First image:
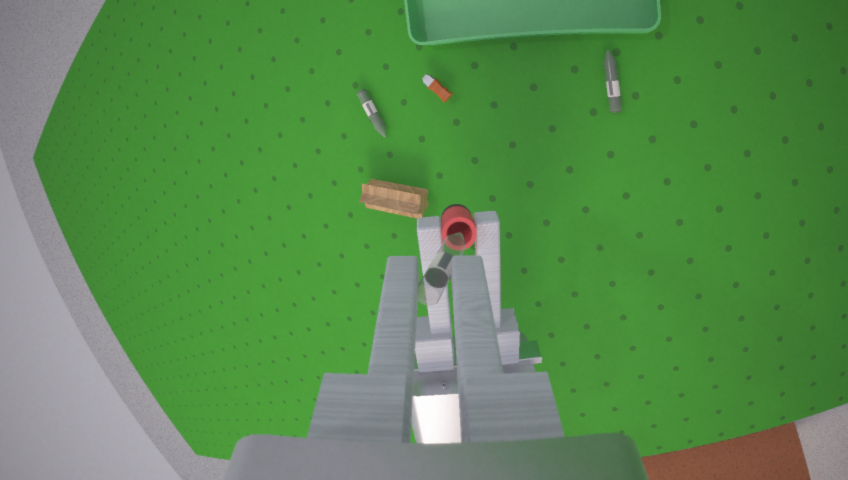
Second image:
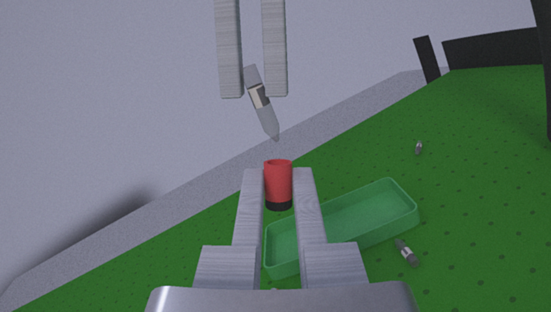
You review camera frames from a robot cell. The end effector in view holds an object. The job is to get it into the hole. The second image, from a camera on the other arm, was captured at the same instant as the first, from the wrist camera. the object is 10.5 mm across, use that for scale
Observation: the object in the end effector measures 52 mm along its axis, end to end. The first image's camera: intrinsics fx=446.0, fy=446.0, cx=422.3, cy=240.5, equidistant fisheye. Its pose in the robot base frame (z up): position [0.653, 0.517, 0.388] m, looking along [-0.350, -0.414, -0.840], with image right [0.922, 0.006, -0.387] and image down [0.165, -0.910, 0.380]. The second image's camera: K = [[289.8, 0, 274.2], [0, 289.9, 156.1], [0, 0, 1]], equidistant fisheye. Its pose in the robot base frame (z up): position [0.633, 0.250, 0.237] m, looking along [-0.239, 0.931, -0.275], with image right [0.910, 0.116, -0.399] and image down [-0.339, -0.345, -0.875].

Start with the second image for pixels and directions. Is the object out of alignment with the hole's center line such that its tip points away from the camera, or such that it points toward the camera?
Away
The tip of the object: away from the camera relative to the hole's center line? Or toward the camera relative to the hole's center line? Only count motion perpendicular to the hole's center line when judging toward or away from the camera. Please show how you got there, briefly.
The second image: tip at (277, 141), hole at (277, 162)
The first image: tip at (459, 234), hole at (459, 233)
Let g be the gap along the axis, d the offset away from the second image's camera, and s the offset to the right in the second image
s ≈ -0.1 mm
In the second image it looks 13.7 mm out along the axis: 0.97 g + 0.26 d = 13.7
In the first image it looks 0.5 mm out along the axis: 0.3 g - 0.95 d + 0.09 s = 0.5
Solving: g = 13.2 mm, d = 3.6 mm
Answer: Away
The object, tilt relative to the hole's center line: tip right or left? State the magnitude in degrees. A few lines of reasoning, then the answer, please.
Tip at (277, 141)
50 mm back along its center line: (247, 69)
If it were straight, that would be at (274, 63)
The difference has a component of 26.6 px left
At about 1.63 px/mm, that's 26.6 / 1.63 = 16.3 mm
Its rear end leans asin(16.3 / 50) = 19° that way, so its tip points right
Answer: 19° right
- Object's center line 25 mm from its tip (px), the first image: (445, 261)
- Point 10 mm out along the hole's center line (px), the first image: (460, 239)
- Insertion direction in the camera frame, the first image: [0.02, -0.31, 0.95]
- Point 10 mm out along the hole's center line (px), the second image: (277, 147)
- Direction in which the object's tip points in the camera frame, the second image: [0.35, 0.85, 0.39]
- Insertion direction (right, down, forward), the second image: [0.03, 0.97, 0.24]
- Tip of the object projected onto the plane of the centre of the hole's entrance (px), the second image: (277, 160)
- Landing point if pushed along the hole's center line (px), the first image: (458, 227)
